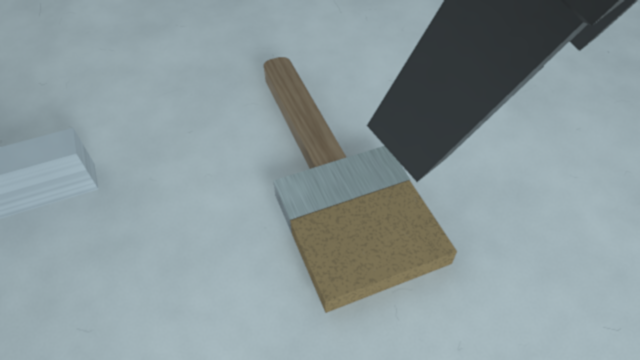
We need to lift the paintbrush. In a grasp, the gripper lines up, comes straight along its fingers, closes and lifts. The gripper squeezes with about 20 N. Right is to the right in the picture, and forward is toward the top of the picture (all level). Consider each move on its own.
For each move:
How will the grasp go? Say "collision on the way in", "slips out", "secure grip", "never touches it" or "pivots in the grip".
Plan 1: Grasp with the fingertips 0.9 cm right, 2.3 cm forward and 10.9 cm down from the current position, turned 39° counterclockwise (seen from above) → slips out
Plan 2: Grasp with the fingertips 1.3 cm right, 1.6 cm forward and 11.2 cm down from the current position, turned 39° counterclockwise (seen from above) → slips out
